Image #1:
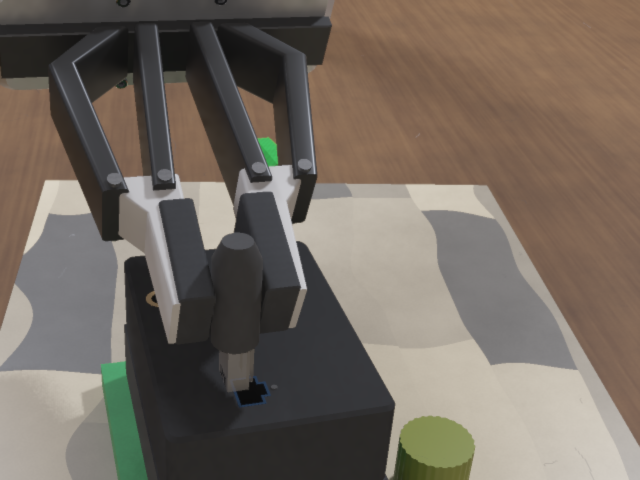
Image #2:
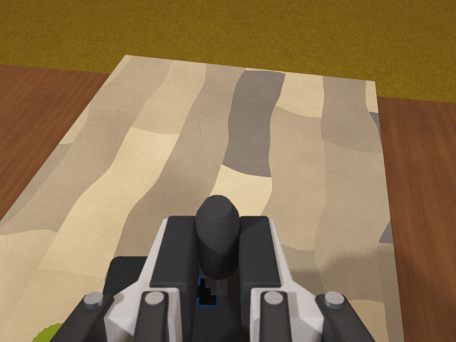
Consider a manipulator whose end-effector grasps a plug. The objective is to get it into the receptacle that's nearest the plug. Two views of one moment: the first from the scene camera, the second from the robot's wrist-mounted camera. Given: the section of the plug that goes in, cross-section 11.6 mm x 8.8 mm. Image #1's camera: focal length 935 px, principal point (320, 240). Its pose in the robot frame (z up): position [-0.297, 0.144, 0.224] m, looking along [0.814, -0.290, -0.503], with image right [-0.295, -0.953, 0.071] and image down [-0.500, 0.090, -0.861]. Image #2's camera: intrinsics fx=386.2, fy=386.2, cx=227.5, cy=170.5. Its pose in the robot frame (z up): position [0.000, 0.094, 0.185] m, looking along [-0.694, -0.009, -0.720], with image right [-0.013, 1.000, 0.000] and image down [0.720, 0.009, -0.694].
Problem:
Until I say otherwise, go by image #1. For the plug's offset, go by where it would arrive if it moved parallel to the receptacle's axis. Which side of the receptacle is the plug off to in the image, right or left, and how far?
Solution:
Left, 4.5 mm
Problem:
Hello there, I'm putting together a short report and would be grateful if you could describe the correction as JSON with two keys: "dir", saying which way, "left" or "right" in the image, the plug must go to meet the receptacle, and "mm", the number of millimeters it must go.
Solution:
{"dir": "right", "mm": 4.5}
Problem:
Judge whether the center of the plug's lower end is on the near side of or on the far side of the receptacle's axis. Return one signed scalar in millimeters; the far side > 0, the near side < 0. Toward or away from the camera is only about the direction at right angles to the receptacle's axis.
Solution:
-2.0
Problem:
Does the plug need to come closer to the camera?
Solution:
No.
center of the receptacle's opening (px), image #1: (247, 391)
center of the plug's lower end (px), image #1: (233, 379)
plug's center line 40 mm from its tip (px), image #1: (237, 269)
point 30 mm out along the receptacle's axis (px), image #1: (251, 312)
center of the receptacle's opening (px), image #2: (208, 291)
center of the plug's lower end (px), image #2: (219, 282)
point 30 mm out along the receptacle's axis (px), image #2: (204, 252)
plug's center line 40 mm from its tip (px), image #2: (217, 223)
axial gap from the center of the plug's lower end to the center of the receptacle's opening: 6.2 mm
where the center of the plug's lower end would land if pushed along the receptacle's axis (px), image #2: (219, 289)
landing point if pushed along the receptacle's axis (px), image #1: (233, 395)
